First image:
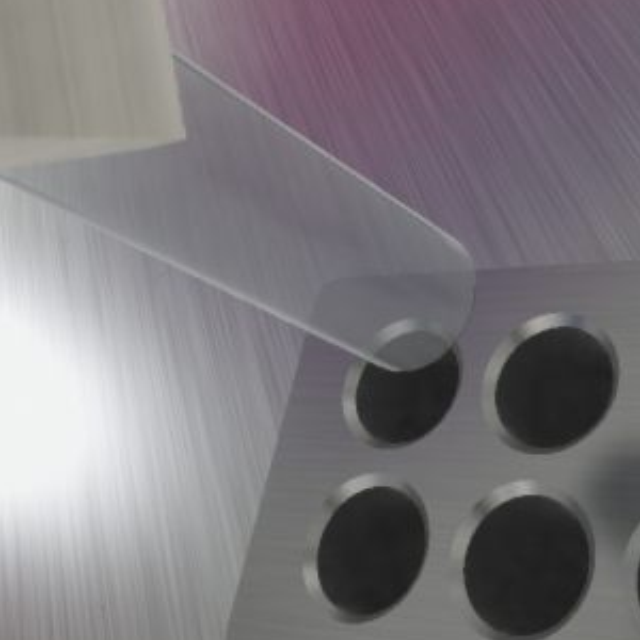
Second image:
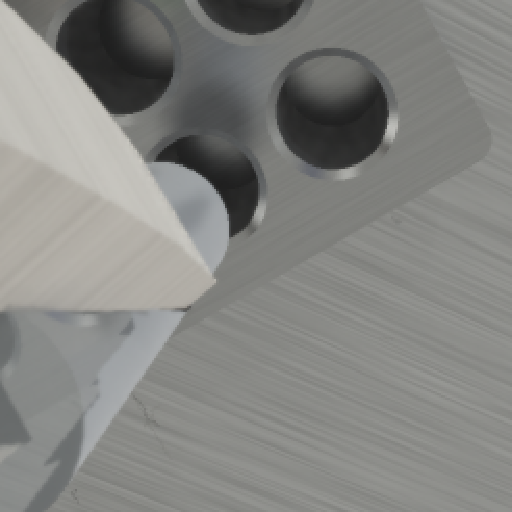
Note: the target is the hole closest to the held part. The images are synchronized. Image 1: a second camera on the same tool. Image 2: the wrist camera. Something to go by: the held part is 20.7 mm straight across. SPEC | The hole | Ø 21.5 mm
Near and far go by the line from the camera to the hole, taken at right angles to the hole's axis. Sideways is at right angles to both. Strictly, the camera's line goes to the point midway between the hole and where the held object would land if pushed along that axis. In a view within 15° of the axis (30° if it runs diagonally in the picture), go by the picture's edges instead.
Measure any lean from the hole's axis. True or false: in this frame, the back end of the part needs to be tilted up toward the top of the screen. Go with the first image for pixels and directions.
True

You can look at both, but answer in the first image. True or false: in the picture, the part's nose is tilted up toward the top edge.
True
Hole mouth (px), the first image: (548, 381)
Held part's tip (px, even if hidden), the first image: (417, 301)
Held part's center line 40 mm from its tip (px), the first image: (227, 192)
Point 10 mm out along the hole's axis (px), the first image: (521, 357)
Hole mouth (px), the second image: (202, 192)
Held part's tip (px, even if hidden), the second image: (165, 227)
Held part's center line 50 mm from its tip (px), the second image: (93, 290)
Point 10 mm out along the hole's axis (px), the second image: (197, 205)
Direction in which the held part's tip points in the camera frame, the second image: [-0.03, -0.27, 0.96]
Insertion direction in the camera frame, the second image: [-0.06, -0.39, 0.92]
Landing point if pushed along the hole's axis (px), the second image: (192, 169)
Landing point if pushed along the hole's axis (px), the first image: (539, 409)

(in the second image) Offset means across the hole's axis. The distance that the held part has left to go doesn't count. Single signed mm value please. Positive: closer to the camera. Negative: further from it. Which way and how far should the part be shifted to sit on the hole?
-3.3

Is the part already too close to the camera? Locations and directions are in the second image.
Yes
